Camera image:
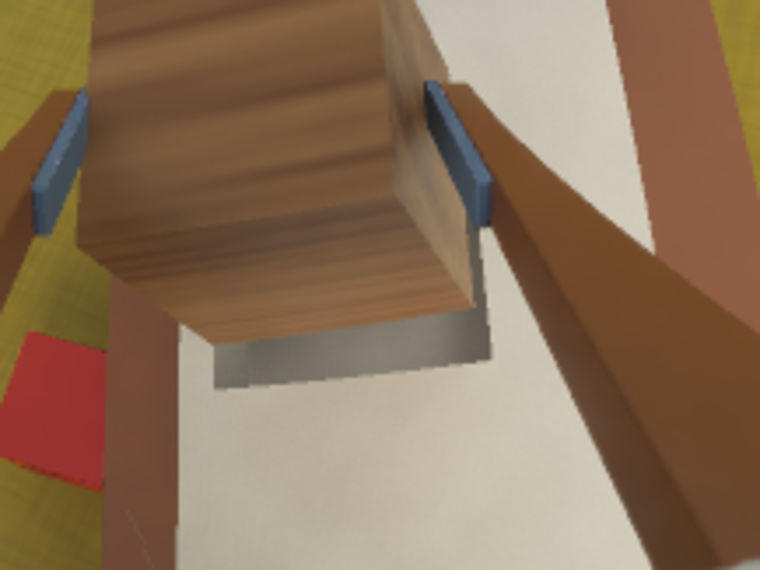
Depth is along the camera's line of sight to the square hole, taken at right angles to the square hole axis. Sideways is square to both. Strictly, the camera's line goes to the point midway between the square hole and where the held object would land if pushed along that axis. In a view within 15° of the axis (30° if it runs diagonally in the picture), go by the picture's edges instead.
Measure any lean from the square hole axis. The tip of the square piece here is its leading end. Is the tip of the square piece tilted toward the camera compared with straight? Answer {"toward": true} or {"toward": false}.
{"toward": true}

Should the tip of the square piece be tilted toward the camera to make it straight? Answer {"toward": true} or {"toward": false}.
{"toward": false}

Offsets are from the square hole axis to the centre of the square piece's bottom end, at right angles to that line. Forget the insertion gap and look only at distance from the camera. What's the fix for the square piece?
Move it toward the camera.

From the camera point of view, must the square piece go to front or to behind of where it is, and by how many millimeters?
To front, 3 mm

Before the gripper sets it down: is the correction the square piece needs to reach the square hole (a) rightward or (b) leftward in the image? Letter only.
b

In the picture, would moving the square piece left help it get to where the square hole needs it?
Yes

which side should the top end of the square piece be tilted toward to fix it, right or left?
right
